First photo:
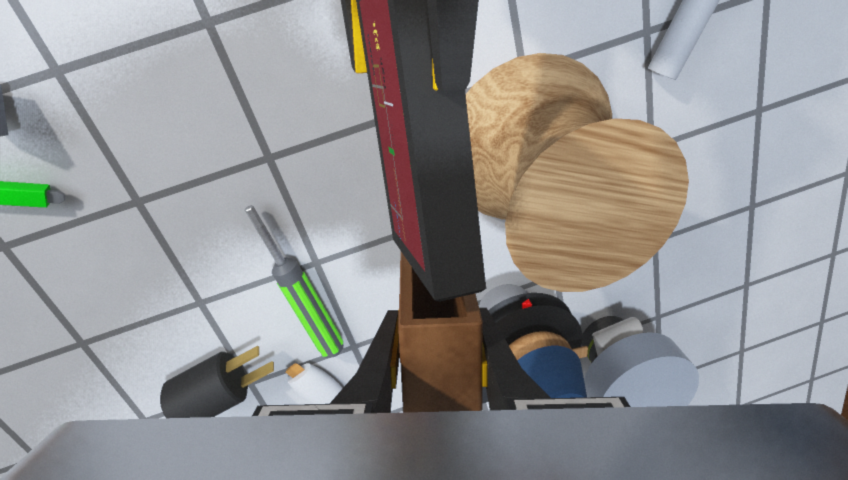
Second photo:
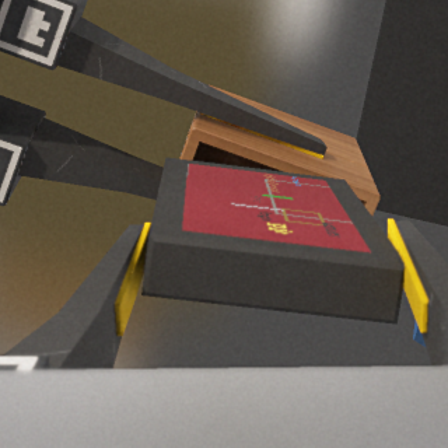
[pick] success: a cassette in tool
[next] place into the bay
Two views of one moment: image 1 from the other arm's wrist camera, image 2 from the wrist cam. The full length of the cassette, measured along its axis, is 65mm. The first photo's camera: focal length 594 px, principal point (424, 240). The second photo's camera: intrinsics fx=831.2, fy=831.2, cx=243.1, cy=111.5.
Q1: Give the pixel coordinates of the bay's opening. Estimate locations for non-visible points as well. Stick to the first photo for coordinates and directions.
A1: (435, 275)

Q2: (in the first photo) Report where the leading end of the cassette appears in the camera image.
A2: (433, 264)

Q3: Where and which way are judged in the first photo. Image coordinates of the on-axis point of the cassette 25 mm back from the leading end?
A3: (419, 159)

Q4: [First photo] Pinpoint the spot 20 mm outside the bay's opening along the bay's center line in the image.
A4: (433, 197)

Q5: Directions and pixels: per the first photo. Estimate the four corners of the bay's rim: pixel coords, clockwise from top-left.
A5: (411, 245), (452, 243), (467, 317), (412, 319)

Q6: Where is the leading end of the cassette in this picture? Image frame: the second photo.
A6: (252, 189)

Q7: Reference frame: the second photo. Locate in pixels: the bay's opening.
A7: (275, 192)

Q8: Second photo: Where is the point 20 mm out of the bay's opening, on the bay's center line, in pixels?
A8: (276, 220)

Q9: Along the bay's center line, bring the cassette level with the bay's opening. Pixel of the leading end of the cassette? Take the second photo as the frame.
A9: (252, 182)

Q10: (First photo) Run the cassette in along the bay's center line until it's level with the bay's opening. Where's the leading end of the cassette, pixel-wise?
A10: (434, 286)

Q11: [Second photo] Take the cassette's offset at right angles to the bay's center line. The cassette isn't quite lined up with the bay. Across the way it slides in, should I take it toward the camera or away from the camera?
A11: away

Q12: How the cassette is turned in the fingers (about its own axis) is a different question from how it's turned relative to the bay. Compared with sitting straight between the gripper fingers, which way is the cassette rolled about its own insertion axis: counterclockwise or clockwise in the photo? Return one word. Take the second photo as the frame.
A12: clockwise

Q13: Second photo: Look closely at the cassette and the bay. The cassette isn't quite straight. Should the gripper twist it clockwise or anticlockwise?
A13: clockwise

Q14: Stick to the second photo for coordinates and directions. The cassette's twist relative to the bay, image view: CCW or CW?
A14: CCW

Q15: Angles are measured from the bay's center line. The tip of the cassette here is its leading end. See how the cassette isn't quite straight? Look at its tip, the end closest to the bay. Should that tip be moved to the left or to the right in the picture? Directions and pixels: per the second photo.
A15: Right

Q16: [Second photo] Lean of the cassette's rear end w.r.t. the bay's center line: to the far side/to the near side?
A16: near side

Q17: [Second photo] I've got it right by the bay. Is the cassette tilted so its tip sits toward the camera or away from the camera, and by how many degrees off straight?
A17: Tip away from the camera, 5°
